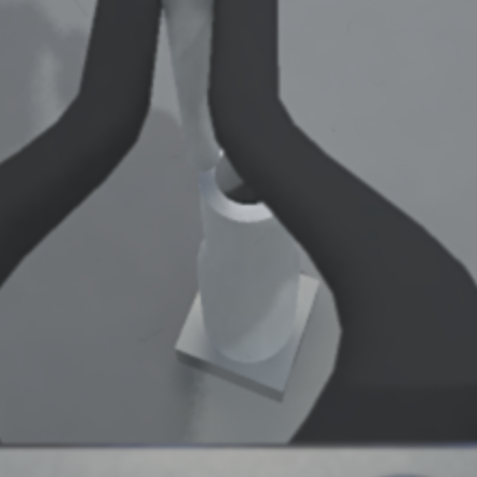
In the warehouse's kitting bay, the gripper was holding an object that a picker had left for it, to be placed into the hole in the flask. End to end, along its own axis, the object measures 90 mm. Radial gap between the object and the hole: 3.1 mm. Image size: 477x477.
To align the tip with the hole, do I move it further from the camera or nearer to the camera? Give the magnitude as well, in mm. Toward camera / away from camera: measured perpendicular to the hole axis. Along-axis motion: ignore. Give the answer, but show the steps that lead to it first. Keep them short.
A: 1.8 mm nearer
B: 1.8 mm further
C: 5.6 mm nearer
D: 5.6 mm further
Tip at [203, 154], hole at [248, 173]
Gap along the axis ≈ 4.3 mm
Pushed straight in, it lands at [204, 166]
Its miss has a component of 9.5 px further from the camera
Scale that way ≈ 5.17 px/mm
Offset = 9.5 / 5.17 = 1.8 mm
Final answer: A

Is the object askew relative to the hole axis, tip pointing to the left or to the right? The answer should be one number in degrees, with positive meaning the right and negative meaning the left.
0

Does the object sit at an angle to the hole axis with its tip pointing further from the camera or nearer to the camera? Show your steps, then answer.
If it were straight, the object would be seen about 27° from end-on
It's seen about 16° from end-on
Its top leans 27 - 16 = 11° nearer to the camera, so its tip points further from the camera
Final answer: further

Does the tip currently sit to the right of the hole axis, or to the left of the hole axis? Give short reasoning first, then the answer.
Tip at [203, 154], hole at [248, 173]
Gap along the axis ≈ 4.3 mm
Pushed straight in, it lands at [204, 166]
Its miss has a component of 44.1 px to the left
Scale that way ≈ 5.61 px/mm
Offset = 44.1 / 5.61 = 7.9 mm
Final answer: left

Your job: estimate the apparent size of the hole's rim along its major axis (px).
68 px

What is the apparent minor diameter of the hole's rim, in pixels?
63 px

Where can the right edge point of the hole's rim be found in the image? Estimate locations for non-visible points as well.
[282, 171]

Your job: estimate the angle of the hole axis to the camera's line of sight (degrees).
26 deg
